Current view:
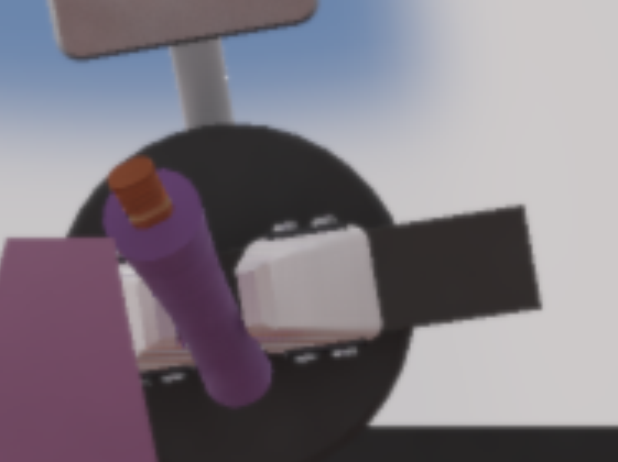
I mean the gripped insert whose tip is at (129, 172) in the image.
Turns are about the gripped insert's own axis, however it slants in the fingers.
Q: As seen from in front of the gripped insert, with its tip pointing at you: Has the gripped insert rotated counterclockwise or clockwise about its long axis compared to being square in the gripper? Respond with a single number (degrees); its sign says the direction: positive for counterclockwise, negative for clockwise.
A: +17
